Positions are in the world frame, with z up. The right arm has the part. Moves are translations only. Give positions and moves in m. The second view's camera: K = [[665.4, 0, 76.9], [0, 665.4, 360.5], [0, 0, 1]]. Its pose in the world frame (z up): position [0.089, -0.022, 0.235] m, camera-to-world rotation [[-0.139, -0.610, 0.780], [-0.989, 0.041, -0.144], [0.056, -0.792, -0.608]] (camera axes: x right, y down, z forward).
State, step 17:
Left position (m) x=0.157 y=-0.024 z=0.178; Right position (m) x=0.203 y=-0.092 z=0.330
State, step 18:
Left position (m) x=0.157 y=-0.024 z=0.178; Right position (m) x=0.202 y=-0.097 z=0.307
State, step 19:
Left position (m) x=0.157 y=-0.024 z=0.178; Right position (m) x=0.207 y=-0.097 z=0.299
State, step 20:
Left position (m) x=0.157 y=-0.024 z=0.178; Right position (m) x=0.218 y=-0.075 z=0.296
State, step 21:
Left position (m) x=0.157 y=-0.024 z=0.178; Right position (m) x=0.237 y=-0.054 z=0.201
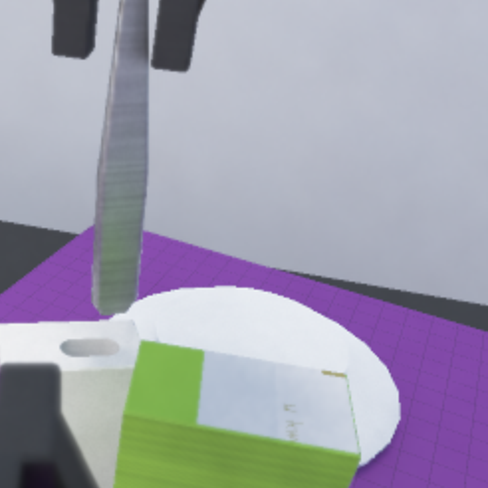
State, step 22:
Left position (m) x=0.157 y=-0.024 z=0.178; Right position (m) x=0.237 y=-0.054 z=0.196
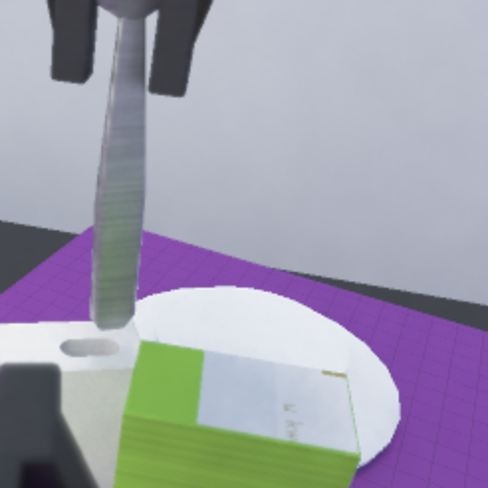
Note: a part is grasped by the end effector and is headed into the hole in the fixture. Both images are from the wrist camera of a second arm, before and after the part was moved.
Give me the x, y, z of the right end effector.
x=0.237 y=-0.054 z=0.196
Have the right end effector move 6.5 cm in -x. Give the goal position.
x=0.172 y=-0.054 z=0.196
